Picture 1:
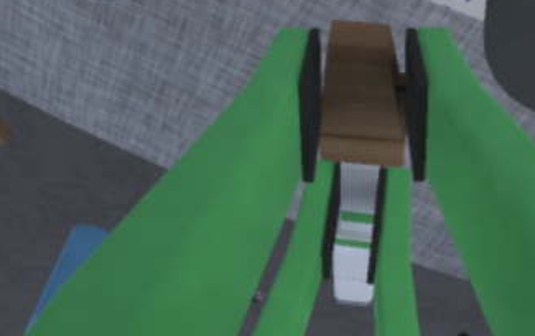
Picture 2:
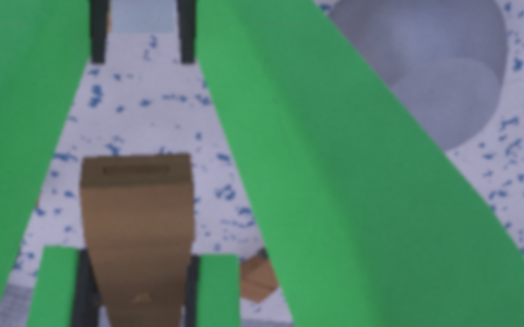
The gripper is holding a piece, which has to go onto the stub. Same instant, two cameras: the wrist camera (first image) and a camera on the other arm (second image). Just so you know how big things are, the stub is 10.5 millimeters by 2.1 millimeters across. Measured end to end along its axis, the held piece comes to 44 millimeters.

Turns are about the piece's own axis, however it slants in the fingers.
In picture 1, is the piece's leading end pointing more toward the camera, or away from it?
away

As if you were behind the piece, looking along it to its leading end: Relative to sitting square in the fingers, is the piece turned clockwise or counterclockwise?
clockwise

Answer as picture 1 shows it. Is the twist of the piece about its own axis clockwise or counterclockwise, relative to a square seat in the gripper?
clockwise

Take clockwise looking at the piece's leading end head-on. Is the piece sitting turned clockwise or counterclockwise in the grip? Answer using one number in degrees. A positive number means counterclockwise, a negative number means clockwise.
+7

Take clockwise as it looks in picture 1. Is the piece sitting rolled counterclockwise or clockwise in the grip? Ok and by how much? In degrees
clockwise, 7°
